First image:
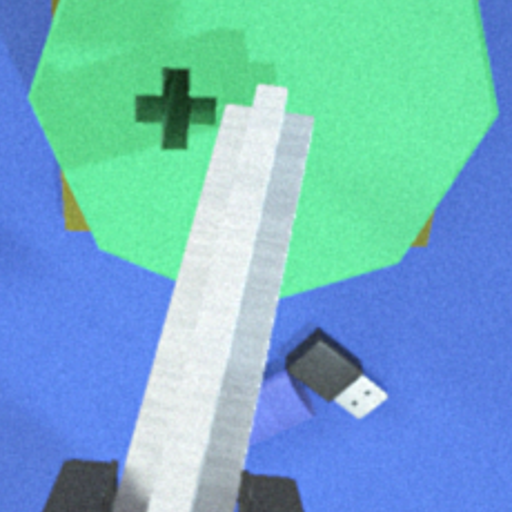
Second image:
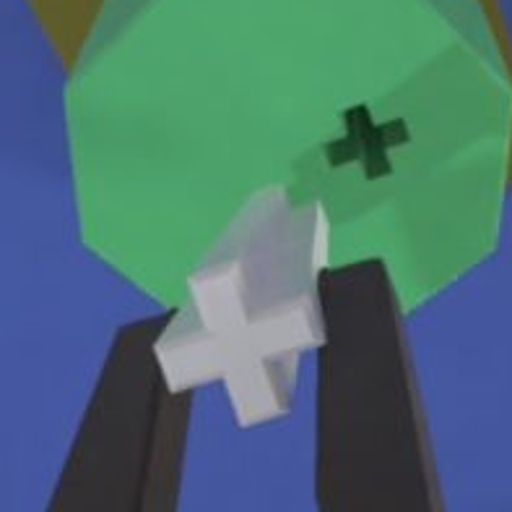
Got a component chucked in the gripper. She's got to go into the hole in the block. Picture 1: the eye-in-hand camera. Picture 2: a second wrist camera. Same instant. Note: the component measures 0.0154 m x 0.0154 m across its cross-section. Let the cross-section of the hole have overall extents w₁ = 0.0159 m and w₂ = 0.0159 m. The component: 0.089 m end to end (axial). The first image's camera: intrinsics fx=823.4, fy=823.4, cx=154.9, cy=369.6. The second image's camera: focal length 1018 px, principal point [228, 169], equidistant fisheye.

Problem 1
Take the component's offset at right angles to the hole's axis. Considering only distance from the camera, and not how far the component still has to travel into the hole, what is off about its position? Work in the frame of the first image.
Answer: It is too close to the camera

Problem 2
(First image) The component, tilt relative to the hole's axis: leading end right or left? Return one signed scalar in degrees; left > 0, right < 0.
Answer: -7

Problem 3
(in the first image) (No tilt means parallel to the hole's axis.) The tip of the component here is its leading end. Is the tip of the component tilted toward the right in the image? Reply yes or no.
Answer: yes

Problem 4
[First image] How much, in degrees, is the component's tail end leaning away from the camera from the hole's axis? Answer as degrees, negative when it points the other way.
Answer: 26

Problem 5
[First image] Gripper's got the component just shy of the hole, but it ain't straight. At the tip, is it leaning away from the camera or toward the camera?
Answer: Toward
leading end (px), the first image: [269, 117]
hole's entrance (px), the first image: [175, 110]
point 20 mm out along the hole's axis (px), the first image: [166, 144]
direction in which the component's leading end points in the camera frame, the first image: [0.24, -0.84, 0.48]
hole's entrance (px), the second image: [366, 142]
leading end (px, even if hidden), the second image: [283, 226]
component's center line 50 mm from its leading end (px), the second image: [265, 274]
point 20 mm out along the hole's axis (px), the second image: [372, 202]
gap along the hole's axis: 13.2 mm
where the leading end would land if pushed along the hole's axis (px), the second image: [284, 186]
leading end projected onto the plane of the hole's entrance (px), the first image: [268, 96]

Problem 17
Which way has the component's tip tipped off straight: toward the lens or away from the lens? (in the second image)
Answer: Away from the lens, by 27°.

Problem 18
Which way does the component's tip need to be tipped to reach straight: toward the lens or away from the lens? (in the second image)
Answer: Toward the lens, by 27°.
